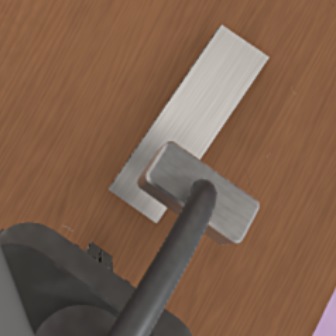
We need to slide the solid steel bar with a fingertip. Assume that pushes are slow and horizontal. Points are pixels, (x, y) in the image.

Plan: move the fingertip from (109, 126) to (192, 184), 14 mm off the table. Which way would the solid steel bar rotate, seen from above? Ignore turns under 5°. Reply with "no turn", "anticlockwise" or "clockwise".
anticlockwise
